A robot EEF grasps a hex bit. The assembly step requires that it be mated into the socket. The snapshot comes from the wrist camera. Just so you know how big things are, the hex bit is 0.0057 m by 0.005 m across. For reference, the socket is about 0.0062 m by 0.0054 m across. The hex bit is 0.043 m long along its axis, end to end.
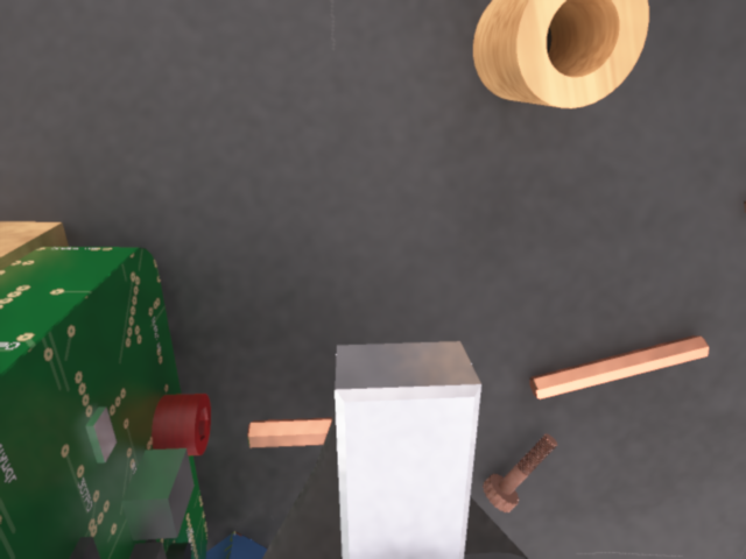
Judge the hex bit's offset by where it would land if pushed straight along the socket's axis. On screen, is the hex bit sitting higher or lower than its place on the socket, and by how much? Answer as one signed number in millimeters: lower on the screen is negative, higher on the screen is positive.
-2.4 mm

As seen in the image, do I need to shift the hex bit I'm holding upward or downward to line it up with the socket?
upward

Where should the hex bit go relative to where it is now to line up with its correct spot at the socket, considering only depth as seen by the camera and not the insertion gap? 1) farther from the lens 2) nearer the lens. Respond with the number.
2

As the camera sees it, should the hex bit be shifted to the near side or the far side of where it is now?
the near side
